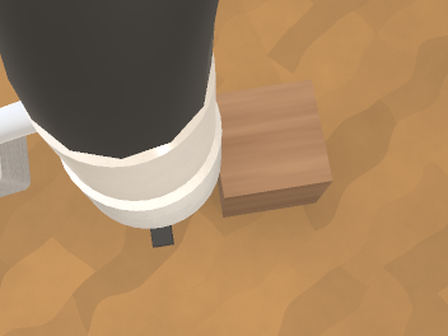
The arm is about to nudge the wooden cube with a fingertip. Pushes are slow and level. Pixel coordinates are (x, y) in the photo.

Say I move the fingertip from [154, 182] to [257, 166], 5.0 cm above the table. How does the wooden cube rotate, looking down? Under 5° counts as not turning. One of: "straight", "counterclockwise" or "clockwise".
counterclockwise
